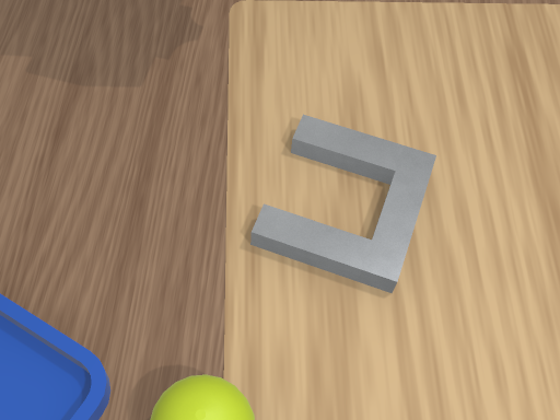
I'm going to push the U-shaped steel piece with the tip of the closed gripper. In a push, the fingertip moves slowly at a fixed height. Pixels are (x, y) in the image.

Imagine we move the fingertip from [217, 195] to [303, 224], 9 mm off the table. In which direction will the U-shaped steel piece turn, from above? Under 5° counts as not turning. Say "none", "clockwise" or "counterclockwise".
counterclockwise
